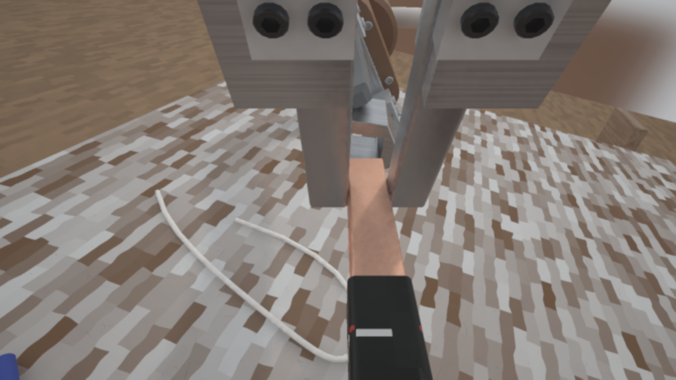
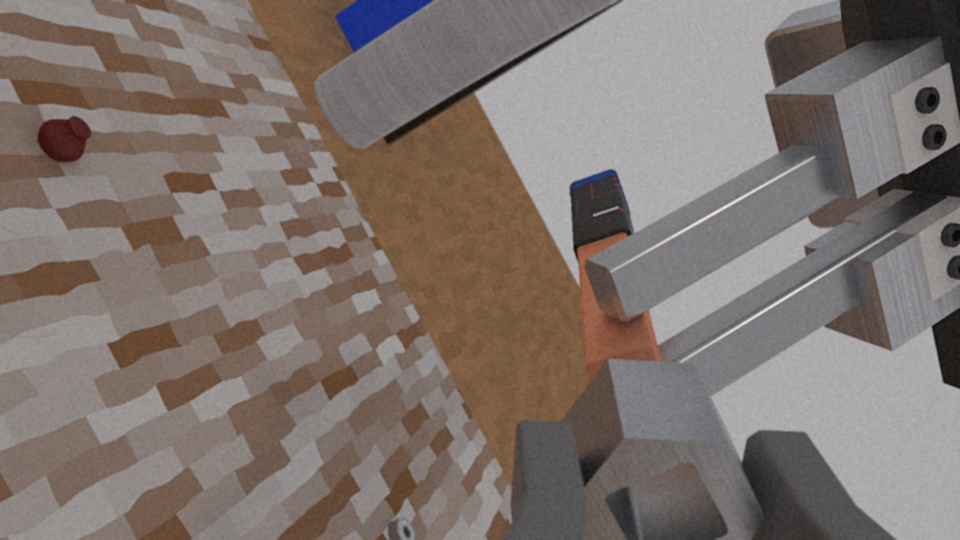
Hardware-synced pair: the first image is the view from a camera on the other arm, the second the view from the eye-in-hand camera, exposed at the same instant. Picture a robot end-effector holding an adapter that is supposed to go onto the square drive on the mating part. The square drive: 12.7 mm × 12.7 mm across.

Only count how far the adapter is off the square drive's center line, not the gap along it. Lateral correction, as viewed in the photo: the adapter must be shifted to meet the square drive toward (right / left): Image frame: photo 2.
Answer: Left
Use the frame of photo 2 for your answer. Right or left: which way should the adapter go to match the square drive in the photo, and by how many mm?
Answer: Left, 1.5 mm
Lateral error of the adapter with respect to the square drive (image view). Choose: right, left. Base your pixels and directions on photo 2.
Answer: Right
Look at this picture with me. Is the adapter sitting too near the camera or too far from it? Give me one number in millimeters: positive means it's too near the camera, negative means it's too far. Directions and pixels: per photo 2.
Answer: +1.4 mm
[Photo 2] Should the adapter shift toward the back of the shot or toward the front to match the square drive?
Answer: Toward the back
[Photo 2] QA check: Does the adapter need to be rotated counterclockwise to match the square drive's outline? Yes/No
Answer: No
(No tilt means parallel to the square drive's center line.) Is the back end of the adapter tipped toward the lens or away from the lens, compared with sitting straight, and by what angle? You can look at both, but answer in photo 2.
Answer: Toward the lens, 3°
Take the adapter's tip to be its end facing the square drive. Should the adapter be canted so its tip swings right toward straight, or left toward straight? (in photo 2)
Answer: Right
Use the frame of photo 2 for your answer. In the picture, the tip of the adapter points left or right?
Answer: left
